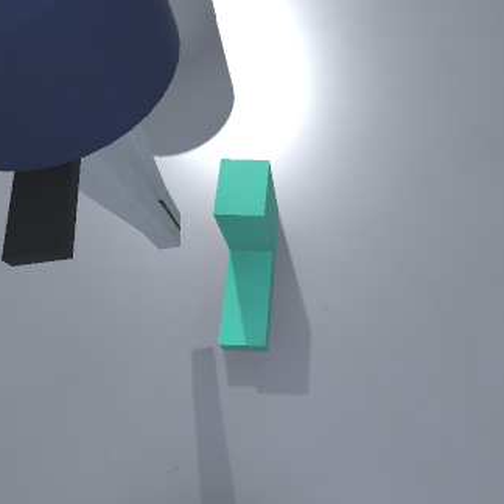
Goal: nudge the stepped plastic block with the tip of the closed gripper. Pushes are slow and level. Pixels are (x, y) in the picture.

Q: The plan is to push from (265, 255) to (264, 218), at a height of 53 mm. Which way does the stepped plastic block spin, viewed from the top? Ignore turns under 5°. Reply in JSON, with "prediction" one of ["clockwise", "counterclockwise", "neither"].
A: {"prediction": "counterclockwise"}
